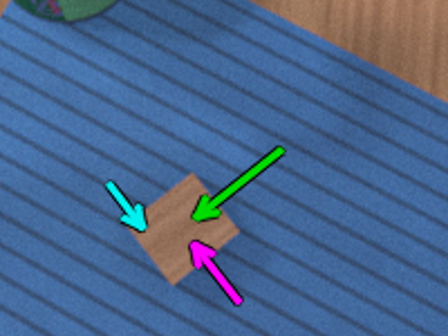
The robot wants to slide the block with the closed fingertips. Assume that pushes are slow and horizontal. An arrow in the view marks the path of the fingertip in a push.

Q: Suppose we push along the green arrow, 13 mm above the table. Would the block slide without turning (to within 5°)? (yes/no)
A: yes
